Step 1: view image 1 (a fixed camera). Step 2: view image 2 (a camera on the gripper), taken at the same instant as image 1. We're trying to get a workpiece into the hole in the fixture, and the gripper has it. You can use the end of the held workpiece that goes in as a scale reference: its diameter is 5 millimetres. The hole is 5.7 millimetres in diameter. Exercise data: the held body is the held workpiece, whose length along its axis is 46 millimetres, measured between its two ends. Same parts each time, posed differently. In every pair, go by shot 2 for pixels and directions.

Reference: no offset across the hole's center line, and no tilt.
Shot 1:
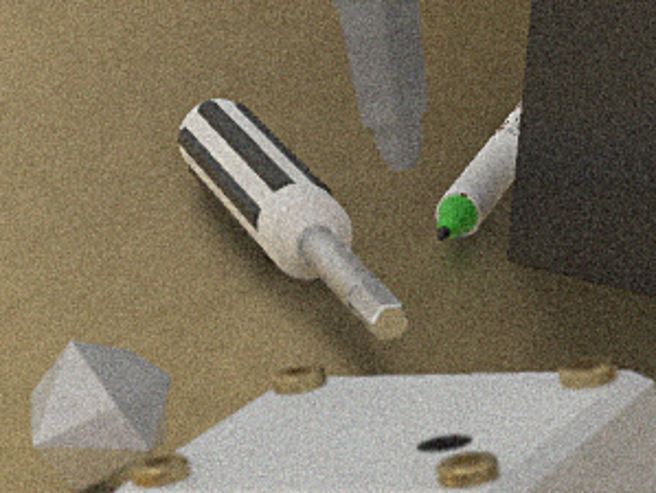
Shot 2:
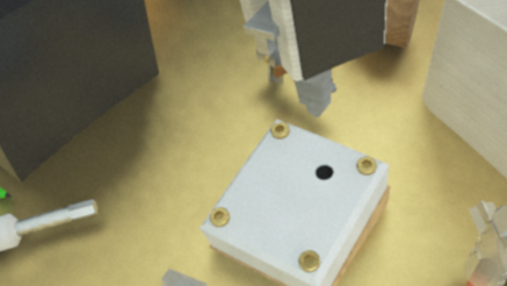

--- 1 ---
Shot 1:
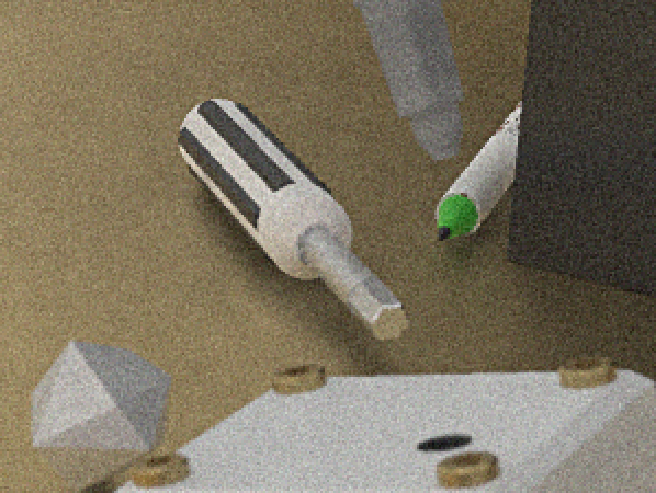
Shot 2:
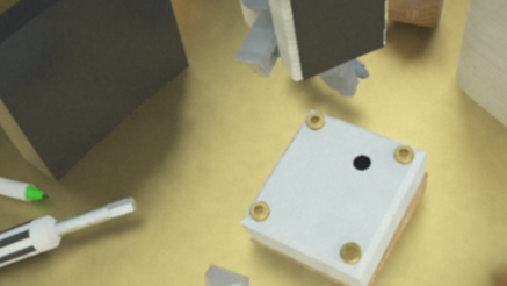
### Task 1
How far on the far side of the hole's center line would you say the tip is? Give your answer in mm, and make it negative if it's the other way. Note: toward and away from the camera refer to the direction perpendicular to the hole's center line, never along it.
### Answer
5

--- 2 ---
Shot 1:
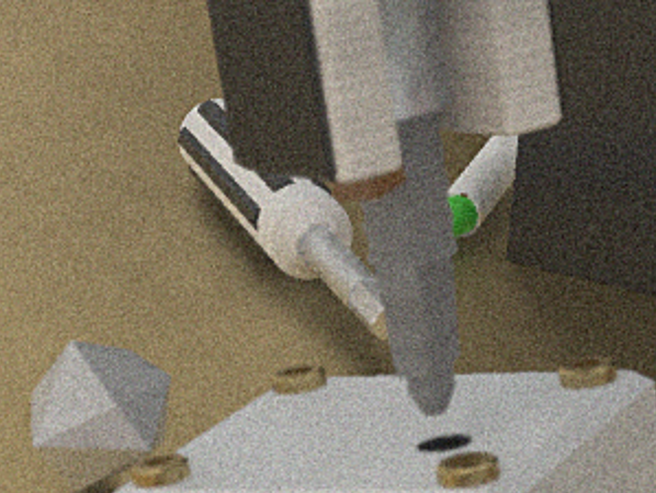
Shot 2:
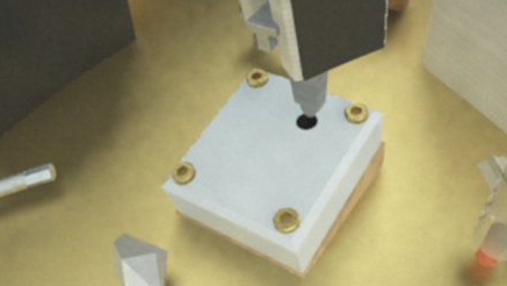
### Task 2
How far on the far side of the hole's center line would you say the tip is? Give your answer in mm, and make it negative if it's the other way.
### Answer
-1

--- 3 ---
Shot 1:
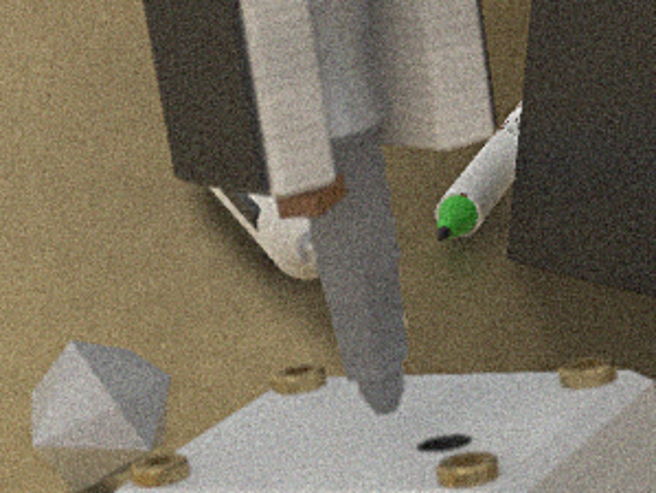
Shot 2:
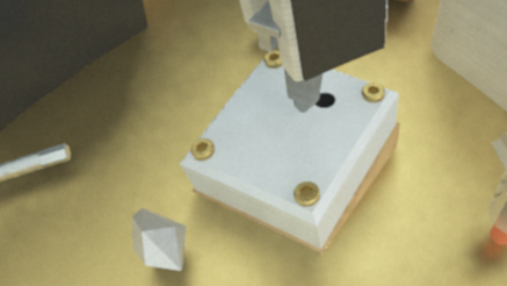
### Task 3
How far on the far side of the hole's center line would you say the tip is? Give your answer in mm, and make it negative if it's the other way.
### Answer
-5
